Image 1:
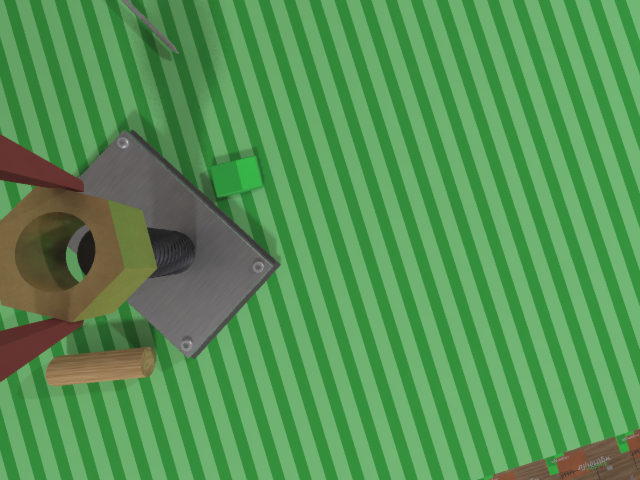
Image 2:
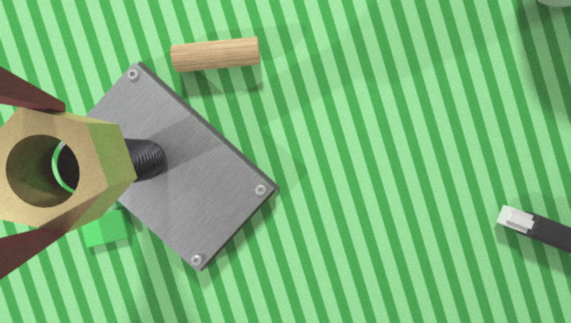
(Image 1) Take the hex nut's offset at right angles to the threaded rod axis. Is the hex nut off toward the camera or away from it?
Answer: away
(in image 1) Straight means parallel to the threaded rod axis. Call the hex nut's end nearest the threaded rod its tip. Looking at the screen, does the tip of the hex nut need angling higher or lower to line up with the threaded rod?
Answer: Higher
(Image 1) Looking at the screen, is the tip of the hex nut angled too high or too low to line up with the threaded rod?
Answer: Too low
